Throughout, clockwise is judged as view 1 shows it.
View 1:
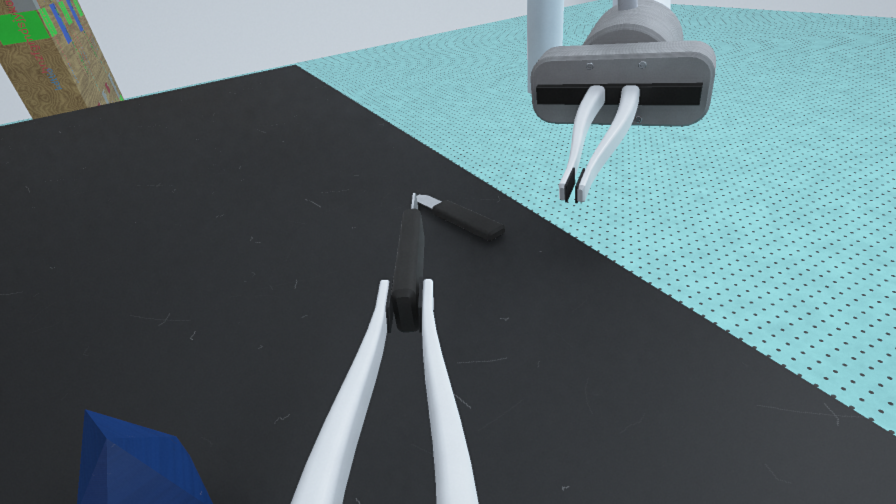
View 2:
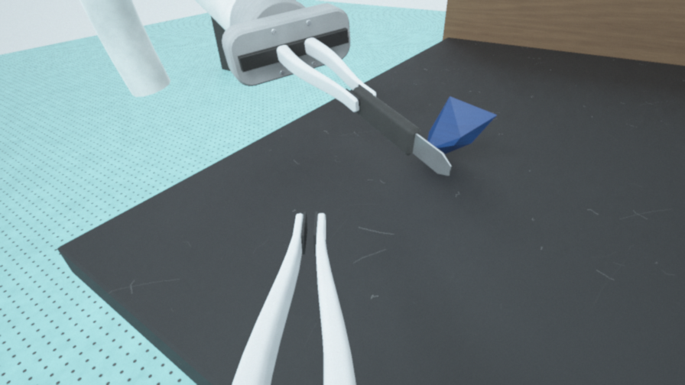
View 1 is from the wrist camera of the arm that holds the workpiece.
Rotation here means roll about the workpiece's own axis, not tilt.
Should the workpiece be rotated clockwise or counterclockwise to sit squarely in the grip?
clockwise
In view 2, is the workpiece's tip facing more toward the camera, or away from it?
toward
